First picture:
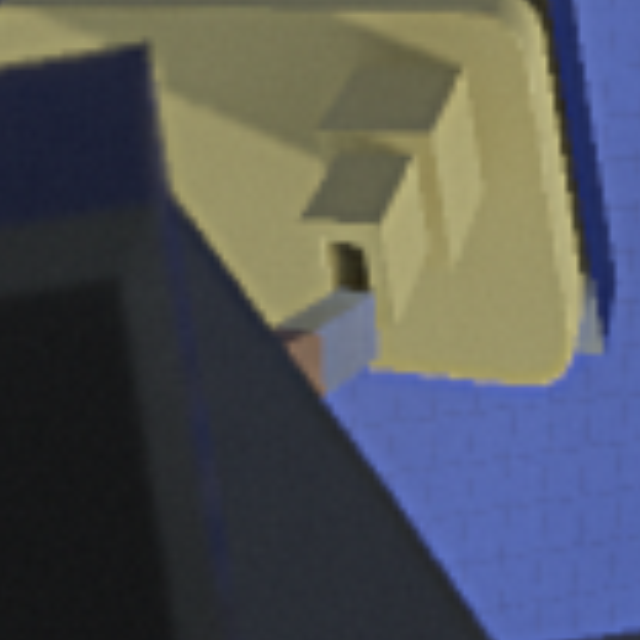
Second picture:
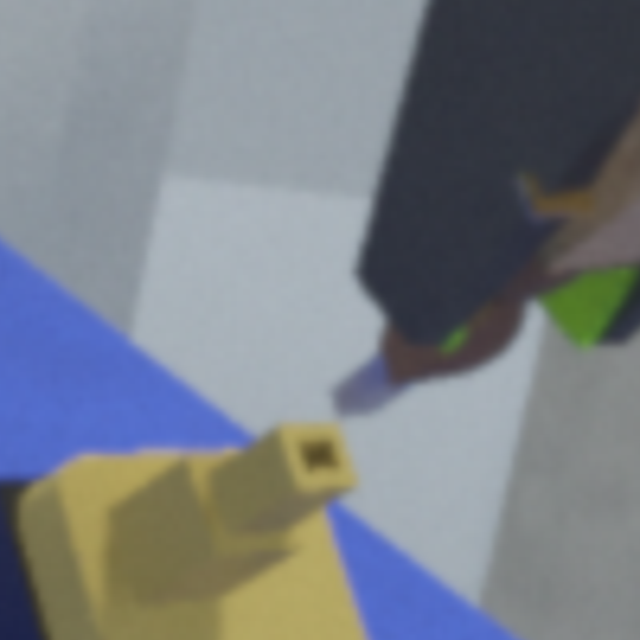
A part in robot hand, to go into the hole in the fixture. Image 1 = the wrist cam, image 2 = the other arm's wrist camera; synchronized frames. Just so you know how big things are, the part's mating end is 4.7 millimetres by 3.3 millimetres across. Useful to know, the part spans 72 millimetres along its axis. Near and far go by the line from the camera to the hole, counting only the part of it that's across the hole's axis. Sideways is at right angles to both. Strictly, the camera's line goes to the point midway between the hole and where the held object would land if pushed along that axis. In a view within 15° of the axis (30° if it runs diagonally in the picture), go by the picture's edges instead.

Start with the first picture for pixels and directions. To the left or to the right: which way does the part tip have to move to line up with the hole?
Left

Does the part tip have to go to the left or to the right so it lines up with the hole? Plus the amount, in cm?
0.26 cm left

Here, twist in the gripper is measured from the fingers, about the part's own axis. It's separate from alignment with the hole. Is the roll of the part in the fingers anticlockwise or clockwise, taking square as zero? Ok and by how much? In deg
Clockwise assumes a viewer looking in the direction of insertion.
Unclear from this view: probably between 13 deg clockwise and 18 deg anticlockwise. A closer look or another angle would help.

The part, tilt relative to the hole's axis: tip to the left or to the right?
Right

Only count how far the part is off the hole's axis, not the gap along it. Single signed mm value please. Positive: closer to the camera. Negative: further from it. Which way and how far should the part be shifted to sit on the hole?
-1.5

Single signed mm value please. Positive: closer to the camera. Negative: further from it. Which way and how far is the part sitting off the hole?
1.5

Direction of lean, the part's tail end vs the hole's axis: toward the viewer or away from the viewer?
Toward

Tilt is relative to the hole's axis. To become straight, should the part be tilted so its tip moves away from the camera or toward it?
It should be tilted so its tip moves toward the camera.

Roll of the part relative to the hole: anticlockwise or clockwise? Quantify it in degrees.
Can't tell exactly from this view: probably between 8 deg clockwise and 23 deg anticlockwise. I'd look again from closer, or from another side.
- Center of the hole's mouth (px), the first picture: [347, 272]
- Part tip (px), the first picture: [359, 322]
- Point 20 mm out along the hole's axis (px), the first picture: [274, 419]
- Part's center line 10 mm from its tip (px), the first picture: [309, 354]
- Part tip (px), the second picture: [352, 402]
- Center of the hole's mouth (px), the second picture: [319, 454]
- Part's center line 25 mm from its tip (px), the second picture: [458, 321]
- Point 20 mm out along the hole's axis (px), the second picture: [443, 375]
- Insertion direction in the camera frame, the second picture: [-0.56, 0.45, 0.70]
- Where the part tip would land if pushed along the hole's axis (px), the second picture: [311, 429]
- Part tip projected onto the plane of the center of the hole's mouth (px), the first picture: [380, 276]

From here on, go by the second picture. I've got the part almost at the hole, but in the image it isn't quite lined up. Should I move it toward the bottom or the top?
bottom

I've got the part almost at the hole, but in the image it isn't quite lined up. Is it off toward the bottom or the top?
top

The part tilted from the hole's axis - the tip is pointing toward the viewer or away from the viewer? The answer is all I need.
Away

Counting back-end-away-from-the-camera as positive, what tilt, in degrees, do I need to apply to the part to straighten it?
18 degrees
